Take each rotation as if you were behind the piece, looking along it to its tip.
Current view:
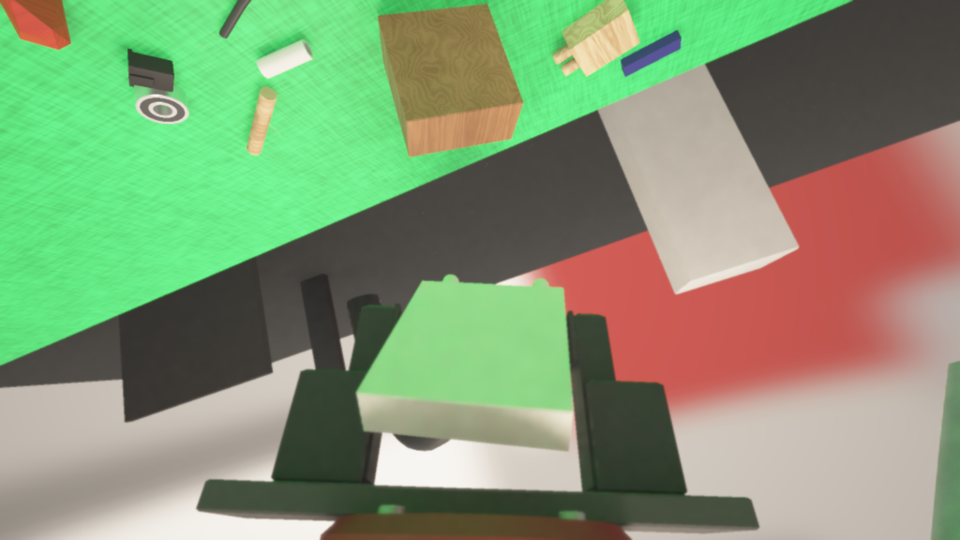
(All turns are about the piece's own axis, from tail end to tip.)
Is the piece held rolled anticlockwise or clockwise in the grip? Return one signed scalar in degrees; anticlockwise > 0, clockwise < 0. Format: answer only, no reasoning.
4
